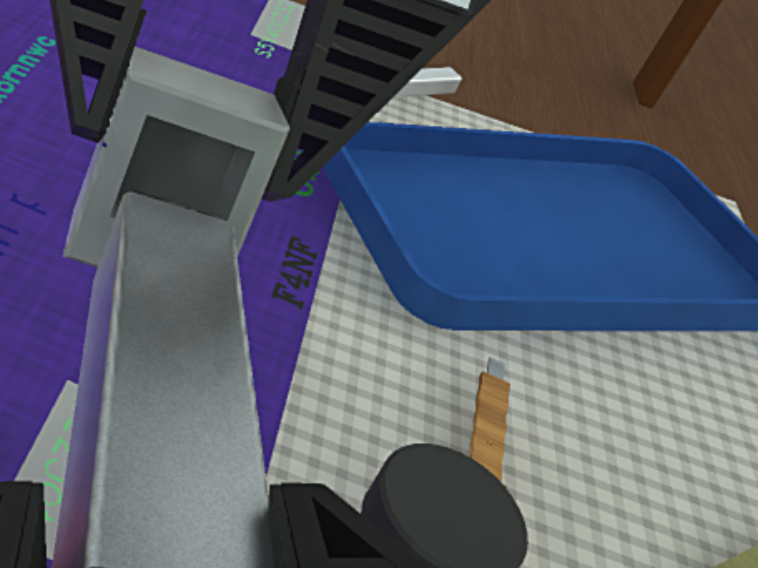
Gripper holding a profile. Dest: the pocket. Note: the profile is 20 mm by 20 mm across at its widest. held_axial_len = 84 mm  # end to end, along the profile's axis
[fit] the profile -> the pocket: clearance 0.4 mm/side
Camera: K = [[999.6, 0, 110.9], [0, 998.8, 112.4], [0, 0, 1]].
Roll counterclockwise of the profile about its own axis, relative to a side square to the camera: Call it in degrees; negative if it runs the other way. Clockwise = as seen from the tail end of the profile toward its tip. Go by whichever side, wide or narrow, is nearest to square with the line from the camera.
-17
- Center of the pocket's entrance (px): [181, 184]
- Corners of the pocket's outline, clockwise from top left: [146, 114], [255, 151], [214, 252], [109, 216]
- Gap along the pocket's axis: 1.14 cm
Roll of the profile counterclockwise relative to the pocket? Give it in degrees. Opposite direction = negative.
+1
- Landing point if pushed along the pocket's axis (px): [162, 232]
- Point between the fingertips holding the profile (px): [156, 549]
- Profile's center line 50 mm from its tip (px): [159, 441]
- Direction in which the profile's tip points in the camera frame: [0.06, -0.34, 0.94]
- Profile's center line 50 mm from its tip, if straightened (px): [163, 411]
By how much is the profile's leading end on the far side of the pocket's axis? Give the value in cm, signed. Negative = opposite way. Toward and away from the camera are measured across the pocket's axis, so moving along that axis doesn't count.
+0.92
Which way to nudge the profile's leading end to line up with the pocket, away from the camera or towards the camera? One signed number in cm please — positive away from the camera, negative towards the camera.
-0.92
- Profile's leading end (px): [162, 256]
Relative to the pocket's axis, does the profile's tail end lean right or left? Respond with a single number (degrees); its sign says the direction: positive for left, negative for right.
+1
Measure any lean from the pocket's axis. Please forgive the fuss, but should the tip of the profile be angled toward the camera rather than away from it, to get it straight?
No
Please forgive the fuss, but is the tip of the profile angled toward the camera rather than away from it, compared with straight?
Yes
